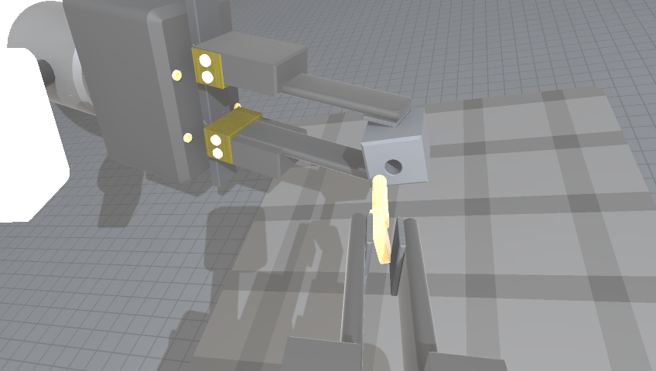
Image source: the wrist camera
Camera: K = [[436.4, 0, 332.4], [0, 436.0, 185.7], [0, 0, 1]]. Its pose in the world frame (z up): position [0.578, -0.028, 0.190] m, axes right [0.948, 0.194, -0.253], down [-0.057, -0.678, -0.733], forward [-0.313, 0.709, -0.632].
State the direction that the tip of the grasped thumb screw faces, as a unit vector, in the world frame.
[-0.17, 0.96, -0.21]

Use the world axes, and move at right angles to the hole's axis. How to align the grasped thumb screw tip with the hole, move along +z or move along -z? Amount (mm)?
+z, 4 mm

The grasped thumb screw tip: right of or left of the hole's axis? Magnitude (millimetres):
left, 4 mm

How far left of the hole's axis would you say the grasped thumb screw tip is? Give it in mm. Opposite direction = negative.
+4

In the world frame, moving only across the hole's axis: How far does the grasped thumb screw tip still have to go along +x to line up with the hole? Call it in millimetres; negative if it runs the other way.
+6

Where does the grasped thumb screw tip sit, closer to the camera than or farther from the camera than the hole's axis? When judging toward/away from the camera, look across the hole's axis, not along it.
farther

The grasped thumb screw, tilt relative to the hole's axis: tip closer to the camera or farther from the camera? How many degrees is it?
farther, 2.2°

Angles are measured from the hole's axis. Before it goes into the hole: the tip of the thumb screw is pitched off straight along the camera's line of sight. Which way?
Away from the lens

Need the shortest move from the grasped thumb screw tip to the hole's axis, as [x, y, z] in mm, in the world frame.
[6.1, 1.1, 4.0]

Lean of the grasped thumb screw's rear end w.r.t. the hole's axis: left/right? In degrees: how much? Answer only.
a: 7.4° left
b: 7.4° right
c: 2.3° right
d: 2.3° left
b

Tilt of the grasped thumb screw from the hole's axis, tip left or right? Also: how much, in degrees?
left, 7.4°

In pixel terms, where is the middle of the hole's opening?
(393, 167)

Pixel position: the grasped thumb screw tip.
(379, 180)

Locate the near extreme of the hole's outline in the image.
(394, 160)

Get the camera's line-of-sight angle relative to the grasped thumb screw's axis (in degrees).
28.7°

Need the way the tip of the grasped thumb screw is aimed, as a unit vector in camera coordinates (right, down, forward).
[0.08, -0.49, 0.87]

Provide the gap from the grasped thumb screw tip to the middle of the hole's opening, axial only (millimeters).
3 mm

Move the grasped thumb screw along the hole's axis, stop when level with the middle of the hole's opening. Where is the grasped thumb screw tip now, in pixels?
(380, 177)

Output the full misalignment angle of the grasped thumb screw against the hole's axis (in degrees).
7.7°
